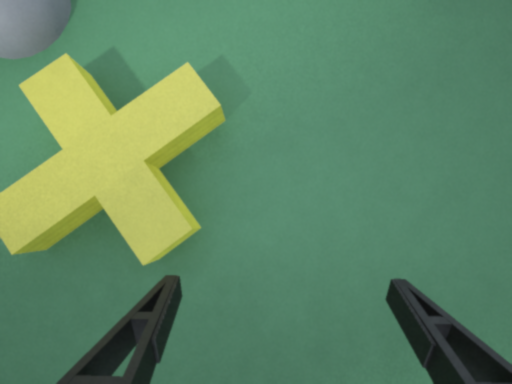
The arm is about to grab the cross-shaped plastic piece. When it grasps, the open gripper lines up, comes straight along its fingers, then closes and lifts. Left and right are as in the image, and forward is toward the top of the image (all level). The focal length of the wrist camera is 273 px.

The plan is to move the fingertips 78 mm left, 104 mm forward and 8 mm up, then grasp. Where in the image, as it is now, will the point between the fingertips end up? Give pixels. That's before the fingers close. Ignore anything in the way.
(89, 26)

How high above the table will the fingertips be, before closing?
35 mm

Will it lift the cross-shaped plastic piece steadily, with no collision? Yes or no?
No

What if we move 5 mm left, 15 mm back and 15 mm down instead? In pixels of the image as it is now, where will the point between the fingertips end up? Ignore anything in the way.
(269, 314)

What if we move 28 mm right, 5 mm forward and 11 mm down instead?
(345, 269)
